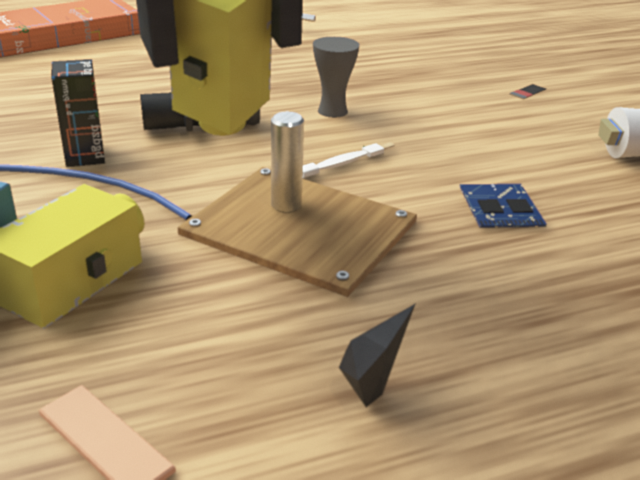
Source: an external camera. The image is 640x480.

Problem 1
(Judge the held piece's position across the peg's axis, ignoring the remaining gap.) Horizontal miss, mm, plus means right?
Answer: -27.3 mm
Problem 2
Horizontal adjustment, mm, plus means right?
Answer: 27.3 mm
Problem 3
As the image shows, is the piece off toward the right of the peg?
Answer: No
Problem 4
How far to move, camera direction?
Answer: 10.0 mm away from the camera.
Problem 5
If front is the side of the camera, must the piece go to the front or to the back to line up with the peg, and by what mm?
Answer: To the back, 10.0 mm.
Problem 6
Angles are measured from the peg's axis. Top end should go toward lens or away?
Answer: away
